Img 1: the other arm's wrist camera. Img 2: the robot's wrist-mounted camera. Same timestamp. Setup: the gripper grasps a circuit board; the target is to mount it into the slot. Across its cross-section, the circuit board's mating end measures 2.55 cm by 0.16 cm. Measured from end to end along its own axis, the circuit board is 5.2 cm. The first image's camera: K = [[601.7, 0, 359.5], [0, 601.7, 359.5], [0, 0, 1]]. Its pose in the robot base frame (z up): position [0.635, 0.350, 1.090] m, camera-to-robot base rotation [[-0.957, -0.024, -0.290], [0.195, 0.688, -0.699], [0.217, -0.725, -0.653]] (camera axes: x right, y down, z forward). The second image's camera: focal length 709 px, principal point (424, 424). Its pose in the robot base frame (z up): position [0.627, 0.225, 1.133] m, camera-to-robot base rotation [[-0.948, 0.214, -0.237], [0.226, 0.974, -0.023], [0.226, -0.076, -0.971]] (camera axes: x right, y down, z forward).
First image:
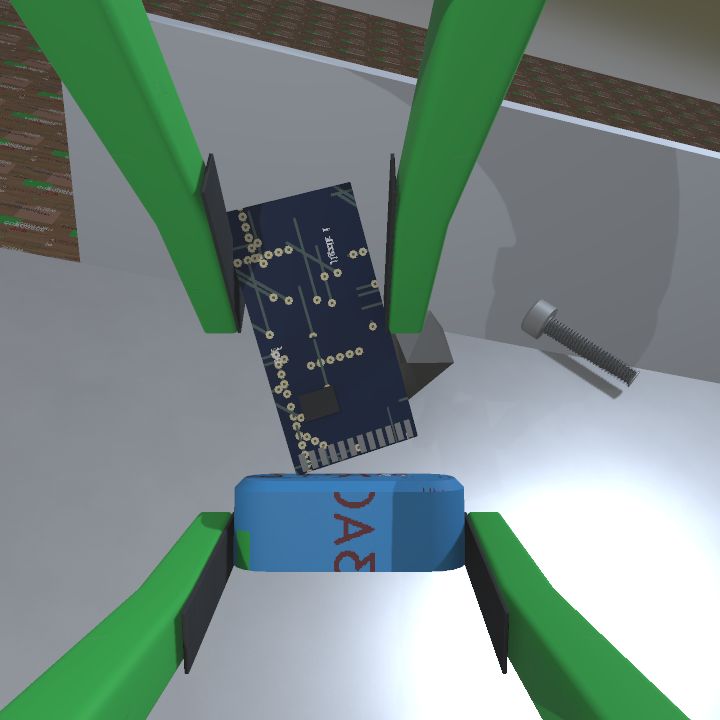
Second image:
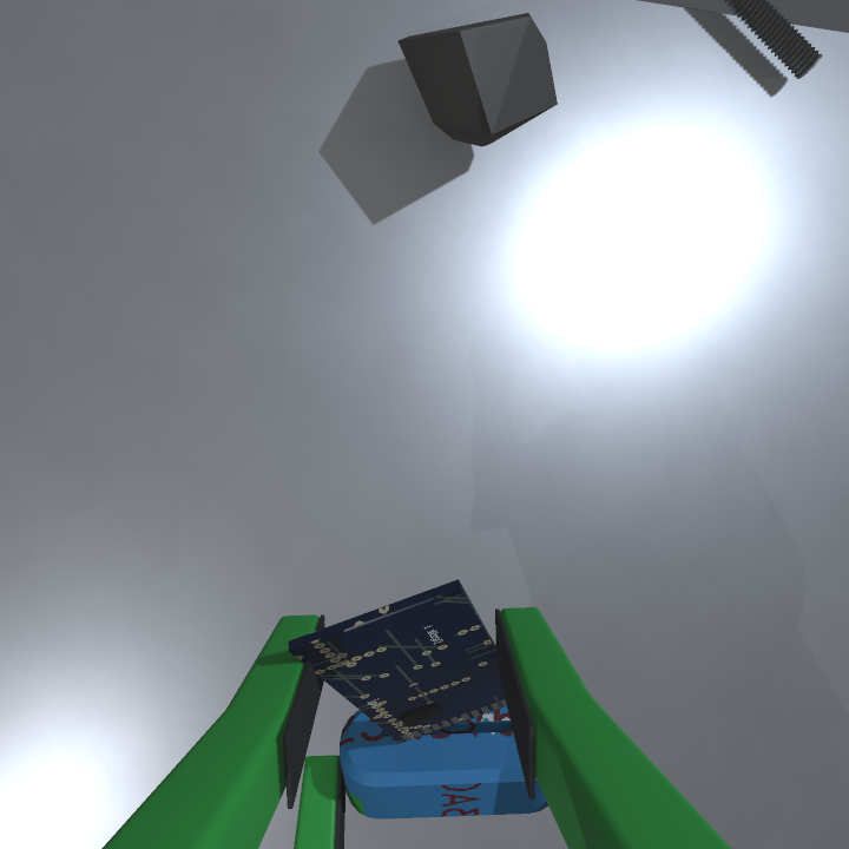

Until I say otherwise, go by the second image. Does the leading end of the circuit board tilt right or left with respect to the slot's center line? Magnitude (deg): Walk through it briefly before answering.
Leading end at (460, 717)
50 mm back along its center line: (377, 620)
If it were straight, that would be at (466, 545)
The difference has a component of 84.6 px left
At about 6.92 px/mm, that's 84.6 / 6.92 = 12.2 mm
Its back end leans asin(12.2 / 50) = 14° that way, so its leading end points right
Answer: right, 14°
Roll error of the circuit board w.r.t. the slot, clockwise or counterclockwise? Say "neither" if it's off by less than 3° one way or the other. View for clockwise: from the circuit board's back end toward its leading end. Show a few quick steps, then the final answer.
Across its leading end, its midline runs from (399, 739) to (523, 696)
Matched to the slot, that would run from (398, 727) to (525, 708)
So it's rolled about 11° counterclockwise
Answer: counterclockwise
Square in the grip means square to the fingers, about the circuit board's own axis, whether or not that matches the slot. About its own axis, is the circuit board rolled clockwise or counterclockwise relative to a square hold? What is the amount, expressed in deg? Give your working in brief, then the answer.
Across its leading end, its midline runs from (399, 739) to (523, 696)
Square in the fingers, that would run from (398, 725) to (526, 710)
So it's rolled about 12° counterclockwise
Answer: counterclockwise, 12°
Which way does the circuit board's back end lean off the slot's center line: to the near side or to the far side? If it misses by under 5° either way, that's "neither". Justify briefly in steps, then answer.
Leading end at (460, 717)
50 mm back along its center line: (377, 620)
If it were straight, that would be at (466, 545)
The difference has a component of 64.6 px to the near side
At about 5.57 px/mm, that's 64.6 / 5.57 = 11.6 mm
Its back end leans asin(11.6 / 50) = 13° that way, so its leading end points to the far side
Answer: near side
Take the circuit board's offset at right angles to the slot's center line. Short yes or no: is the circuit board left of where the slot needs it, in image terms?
No
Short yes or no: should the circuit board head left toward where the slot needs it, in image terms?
Yes
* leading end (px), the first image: (357, 455)
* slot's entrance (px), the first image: (346, 476)
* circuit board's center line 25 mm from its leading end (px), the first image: (324, 334)
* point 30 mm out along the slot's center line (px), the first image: (346, 326)
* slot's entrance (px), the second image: (449, 728)
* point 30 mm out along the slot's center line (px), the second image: (450, 639)
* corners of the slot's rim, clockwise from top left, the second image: (382, 725), (514, 720), (516, 731), (382, 736)
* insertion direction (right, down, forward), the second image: [0.02, 0.78, 0.63]
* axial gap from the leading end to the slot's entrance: 4.2 mm
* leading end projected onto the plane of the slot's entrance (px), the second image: (460, 728)
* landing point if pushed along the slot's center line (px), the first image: (357, 476)
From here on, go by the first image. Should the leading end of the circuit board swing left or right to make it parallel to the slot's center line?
left
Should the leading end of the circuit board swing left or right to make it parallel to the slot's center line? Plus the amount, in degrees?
left, 15°
